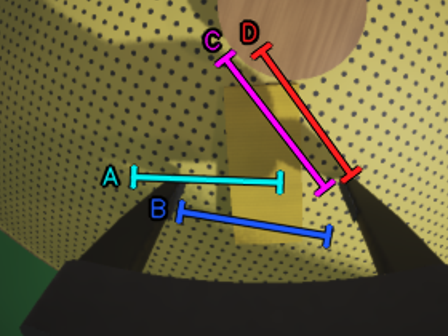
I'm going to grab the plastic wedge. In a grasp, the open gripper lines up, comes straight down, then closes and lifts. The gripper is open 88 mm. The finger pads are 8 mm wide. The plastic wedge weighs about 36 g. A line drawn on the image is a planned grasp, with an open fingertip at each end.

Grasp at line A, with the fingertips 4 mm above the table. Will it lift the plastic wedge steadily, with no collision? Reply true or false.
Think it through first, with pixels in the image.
Open fingertips: [133, 176] and [280, 182]
Way in: a finger hits the plastic wedge at [282, 198].
Answer: false
